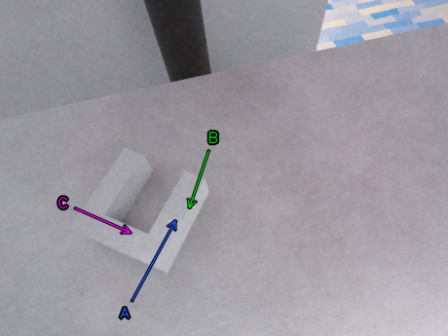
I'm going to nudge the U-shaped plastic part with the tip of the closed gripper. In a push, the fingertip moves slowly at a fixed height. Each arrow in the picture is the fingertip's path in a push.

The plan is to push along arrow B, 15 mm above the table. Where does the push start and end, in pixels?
From (208, 150) to (189, 207)

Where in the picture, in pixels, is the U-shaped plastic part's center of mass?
(141, 214)

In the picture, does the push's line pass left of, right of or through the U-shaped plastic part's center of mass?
Right of it

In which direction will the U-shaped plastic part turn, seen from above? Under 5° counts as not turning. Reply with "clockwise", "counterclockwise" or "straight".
clockwise
